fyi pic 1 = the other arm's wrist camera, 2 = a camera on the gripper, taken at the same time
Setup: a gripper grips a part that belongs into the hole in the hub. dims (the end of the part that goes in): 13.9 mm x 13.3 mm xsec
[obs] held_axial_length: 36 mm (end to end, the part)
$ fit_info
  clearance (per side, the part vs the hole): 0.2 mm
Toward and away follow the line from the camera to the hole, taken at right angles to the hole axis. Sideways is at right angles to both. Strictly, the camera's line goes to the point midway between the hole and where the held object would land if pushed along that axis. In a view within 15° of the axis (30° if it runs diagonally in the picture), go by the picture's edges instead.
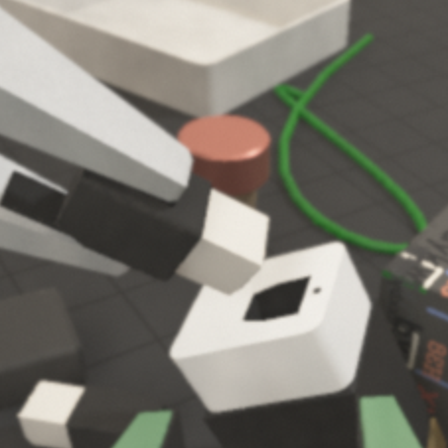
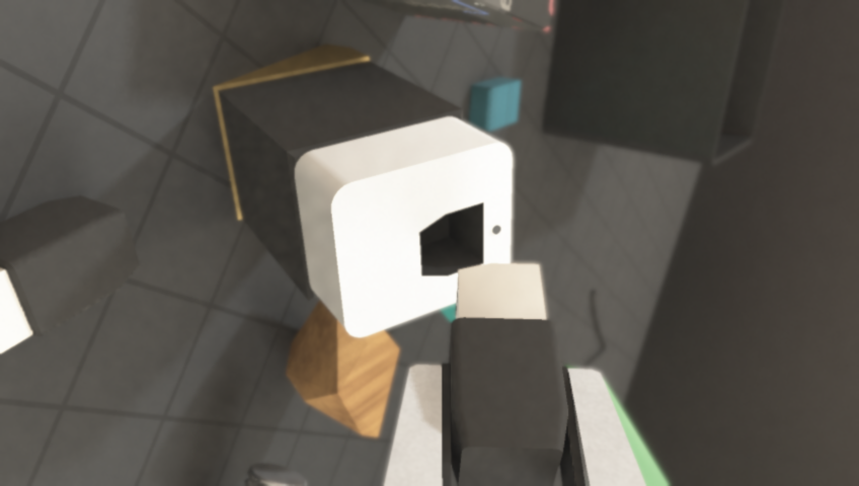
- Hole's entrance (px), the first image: (276, 300)
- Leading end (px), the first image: (248, 261)
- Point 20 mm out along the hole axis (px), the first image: (233, 224)
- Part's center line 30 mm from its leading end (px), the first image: (107, 194)
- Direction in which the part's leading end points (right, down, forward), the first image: [0.82, 0.36, 0.45]
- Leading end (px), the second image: (495, 288)
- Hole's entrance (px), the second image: (452, 243)
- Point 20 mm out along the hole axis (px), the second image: (515, 292)
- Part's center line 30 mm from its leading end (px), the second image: (505, 435)
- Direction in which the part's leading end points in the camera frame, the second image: [0.01, -0.69, 0.72]
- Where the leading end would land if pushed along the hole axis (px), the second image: (456, 257)
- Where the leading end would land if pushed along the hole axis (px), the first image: (275, 309)

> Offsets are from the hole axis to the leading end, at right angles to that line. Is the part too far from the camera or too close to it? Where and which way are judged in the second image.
Too far from the camera, by 3.0 mm.

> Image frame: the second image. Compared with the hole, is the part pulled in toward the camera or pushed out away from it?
Pushed out

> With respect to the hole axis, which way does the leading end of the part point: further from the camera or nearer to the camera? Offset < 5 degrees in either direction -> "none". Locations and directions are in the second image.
Further

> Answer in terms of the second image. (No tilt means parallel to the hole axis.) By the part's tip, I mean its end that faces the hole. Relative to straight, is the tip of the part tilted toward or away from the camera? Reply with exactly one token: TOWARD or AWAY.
AWAY

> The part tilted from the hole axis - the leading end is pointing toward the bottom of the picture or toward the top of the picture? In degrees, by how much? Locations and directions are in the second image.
Up, 33 degrees

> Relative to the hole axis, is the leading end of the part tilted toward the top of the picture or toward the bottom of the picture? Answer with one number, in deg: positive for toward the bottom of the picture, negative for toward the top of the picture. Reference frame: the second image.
-33

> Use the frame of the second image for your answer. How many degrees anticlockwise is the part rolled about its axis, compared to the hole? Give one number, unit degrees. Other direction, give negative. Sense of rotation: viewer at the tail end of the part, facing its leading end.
0

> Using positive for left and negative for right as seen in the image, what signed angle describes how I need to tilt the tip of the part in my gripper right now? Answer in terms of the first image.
34°

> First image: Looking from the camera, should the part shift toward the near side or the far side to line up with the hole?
Far side

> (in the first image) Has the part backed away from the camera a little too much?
No
